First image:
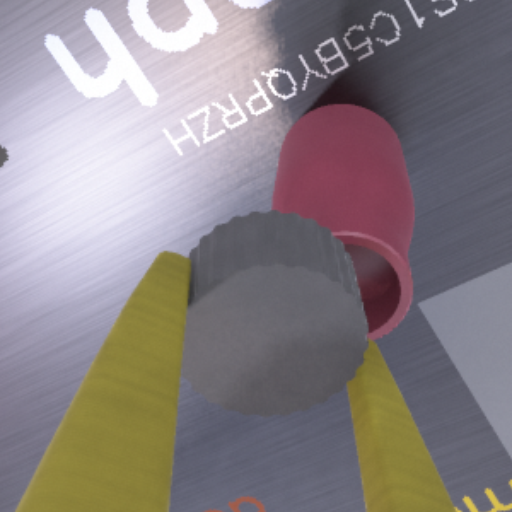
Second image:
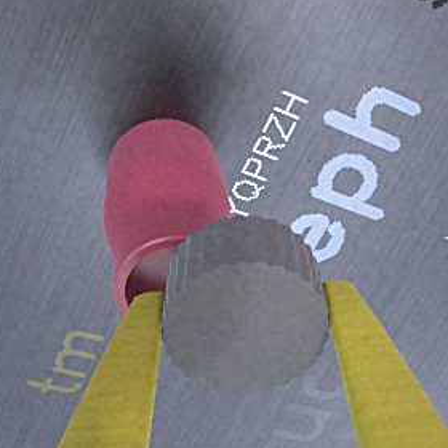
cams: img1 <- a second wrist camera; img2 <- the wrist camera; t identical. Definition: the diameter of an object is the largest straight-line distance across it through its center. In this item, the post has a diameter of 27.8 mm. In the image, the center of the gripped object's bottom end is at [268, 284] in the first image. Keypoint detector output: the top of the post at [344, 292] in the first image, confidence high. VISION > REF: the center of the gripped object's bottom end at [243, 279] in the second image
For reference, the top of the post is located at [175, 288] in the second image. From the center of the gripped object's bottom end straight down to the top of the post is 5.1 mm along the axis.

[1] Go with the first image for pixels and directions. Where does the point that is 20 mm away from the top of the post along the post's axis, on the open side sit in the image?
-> [346, 359]
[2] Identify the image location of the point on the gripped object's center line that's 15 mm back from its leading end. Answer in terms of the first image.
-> [271, 338]
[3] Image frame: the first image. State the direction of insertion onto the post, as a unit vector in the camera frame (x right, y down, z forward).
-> [0.05, -0.37, 0.93]
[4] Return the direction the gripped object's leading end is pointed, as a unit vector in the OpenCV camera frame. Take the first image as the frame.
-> [-0.07, -0.41, 0.91]
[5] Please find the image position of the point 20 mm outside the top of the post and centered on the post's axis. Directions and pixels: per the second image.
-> [180, 349]
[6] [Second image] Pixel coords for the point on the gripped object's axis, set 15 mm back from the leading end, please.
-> [246, 325]
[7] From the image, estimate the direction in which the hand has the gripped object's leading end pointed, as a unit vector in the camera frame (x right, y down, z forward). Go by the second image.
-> [-0.07, -0.41, 0.91]
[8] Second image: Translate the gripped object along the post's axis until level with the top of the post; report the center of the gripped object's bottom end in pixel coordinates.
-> [240, 266]
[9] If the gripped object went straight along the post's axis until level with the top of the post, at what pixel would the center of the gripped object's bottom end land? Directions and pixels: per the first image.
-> [270, 270]
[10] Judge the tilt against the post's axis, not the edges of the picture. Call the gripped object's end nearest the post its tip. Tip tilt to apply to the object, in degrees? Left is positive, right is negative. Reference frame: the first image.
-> -7.0°
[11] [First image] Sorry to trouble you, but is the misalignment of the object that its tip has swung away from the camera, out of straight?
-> No
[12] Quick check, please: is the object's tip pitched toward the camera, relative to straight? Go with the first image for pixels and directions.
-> Yes
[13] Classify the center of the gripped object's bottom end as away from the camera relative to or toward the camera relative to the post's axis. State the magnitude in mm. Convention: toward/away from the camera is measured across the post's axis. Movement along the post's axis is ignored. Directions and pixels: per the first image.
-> Toward, 4 mm
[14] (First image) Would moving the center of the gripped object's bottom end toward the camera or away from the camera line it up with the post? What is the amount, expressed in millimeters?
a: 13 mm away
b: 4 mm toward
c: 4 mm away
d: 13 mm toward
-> c
